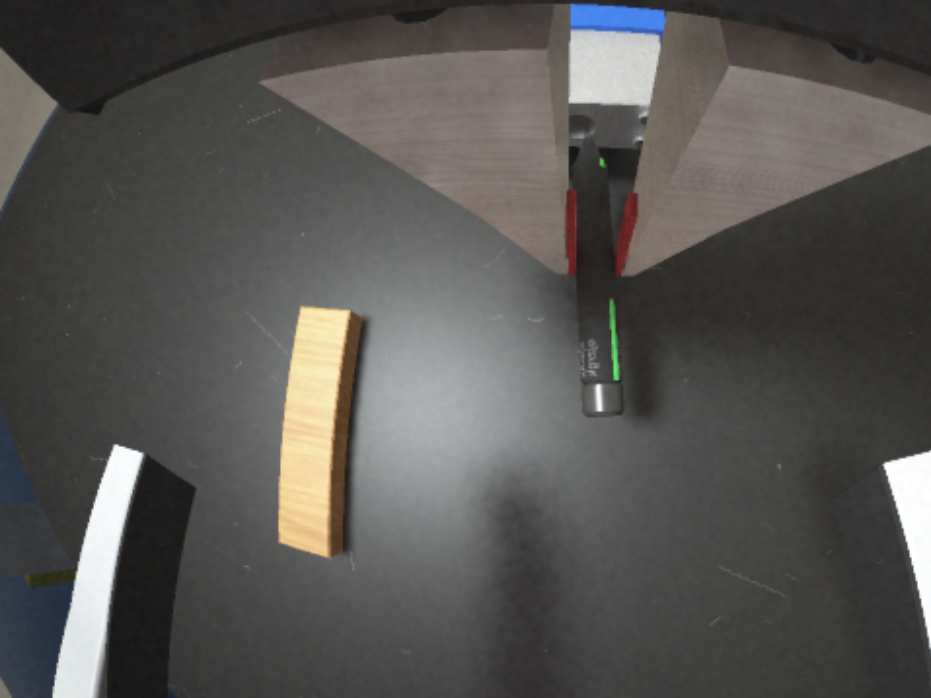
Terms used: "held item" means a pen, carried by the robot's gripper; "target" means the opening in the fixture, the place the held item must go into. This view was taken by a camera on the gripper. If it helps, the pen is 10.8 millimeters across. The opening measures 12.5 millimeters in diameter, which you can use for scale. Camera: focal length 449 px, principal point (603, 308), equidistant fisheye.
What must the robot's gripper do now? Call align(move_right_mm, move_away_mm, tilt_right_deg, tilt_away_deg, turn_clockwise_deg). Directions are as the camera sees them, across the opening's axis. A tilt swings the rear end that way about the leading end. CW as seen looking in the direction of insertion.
align(-3.4, 0.3, -3, 0, 0)
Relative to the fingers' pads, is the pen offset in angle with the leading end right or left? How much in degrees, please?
Left, 4°
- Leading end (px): (587, 132)
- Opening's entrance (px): (577, 126)
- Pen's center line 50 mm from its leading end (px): (595, 278)
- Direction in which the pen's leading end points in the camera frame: [-0.06, -0.96, 0.26]
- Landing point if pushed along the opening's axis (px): (587, 126)
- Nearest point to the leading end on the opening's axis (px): (577, 132)
